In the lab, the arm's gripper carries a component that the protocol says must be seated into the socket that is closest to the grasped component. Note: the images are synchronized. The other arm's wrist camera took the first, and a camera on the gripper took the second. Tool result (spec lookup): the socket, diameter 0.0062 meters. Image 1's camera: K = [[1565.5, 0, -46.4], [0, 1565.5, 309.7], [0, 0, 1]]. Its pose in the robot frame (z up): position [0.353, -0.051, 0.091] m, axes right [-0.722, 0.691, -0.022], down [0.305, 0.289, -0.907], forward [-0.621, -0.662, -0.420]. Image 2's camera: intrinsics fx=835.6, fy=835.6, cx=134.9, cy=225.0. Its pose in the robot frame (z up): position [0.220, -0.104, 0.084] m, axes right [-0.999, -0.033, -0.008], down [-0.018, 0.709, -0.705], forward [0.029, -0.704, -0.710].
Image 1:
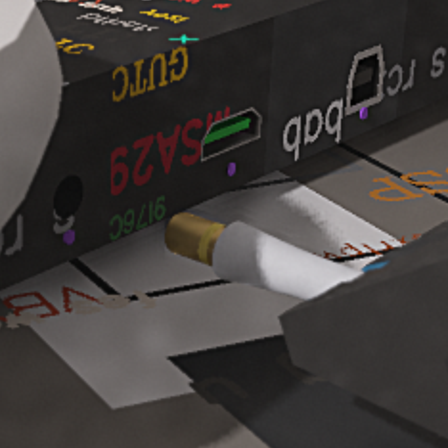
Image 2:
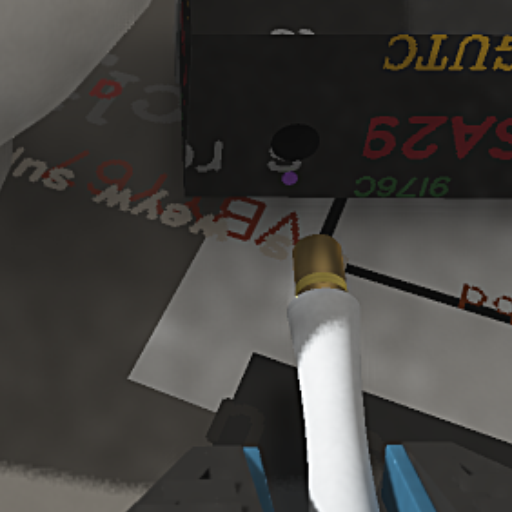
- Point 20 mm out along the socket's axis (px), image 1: (185, 233)
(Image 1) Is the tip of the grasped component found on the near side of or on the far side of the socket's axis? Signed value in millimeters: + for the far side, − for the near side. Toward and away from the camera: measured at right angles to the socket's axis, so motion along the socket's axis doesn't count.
+0.3
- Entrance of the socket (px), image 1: (68, 196)
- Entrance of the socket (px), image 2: (295, 142)
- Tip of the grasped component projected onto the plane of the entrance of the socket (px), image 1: (69, 197)
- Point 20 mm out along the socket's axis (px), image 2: (316, 257)
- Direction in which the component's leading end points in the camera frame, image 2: [0.08, -0.70, 0.71]
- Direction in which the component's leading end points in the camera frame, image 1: [-0.66, -0.30, 0.69]
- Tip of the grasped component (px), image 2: (316, 250)
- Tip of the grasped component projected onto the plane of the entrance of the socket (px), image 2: (297, 144)
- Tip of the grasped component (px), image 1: (178, 232)
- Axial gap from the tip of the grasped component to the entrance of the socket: 18.7 mm
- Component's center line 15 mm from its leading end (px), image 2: (328, 358)
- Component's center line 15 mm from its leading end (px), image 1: (270, 264)
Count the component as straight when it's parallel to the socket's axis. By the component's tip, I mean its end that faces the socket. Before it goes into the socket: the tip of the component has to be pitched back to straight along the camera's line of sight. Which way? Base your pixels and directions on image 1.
Toward the lens
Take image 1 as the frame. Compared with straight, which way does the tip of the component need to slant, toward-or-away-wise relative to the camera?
Toward the camera
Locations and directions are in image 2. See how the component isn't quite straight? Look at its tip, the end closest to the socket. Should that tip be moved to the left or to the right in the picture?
Left
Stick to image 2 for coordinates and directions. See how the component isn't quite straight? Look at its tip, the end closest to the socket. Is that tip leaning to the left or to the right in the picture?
Right
